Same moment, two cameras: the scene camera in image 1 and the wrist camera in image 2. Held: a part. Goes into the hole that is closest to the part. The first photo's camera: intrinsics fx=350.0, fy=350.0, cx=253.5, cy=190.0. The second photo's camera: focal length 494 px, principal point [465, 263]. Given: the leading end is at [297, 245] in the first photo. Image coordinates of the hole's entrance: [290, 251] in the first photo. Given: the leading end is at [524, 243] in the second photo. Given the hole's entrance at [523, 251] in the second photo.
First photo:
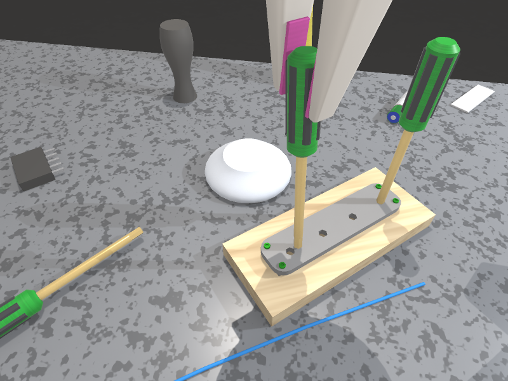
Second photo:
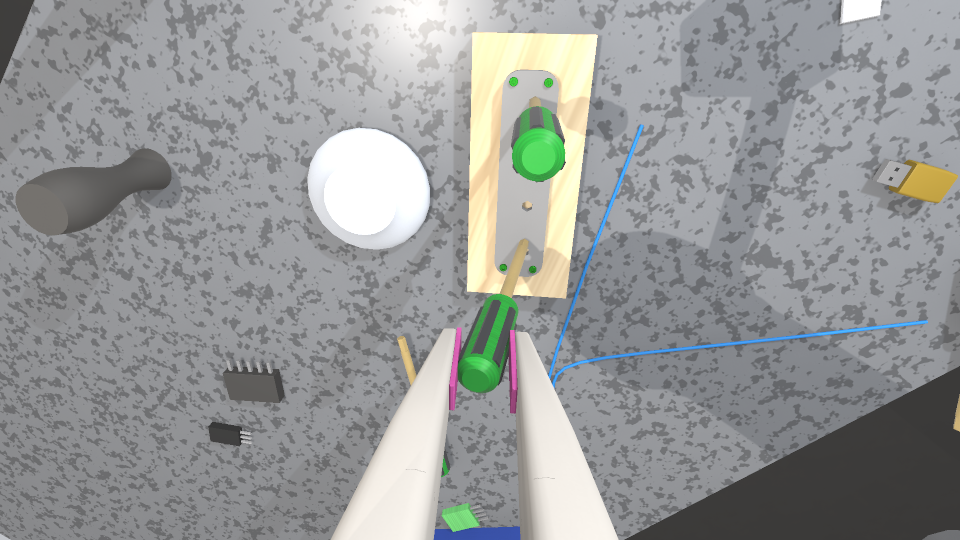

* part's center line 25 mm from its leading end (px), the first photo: [298, 219]
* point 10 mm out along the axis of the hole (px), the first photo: [291, 242]
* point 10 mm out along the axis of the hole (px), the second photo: [523, 258]
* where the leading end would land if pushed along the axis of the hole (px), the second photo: [524, 242]
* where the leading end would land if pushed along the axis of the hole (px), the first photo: [297, 247]

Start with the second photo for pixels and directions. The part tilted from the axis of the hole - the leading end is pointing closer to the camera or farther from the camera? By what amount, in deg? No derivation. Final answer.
0°

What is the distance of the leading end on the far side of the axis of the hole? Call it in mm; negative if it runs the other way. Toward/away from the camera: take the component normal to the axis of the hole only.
-6.2

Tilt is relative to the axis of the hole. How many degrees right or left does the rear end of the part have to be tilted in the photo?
7° right.

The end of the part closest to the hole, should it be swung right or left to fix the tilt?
It should be swung left.

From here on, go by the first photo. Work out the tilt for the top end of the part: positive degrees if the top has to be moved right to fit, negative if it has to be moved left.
+5°

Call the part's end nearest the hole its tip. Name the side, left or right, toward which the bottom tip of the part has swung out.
right
